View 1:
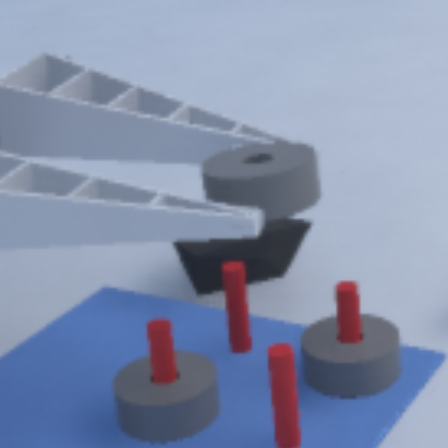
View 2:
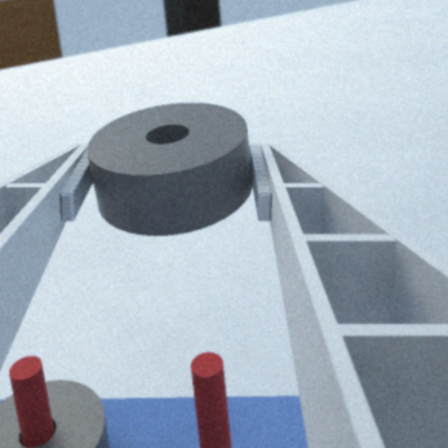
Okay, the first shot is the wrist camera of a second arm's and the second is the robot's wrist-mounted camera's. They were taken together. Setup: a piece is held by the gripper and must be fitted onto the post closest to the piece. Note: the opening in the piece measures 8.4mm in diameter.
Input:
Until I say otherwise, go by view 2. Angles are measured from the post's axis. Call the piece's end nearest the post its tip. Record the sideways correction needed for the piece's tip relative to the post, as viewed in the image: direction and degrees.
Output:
Left, 2°
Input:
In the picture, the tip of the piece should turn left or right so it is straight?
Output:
left
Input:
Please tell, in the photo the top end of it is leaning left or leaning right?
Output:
left
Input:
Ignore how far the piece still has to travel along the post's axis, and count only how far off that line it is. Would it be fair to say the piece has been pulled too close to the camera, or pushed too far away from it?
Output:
pulled
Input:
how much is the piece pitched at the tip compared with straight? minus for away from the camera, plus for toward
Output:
-4°
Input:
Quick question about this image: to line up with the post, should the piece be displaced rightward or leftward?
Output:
It should be displaced rightward.
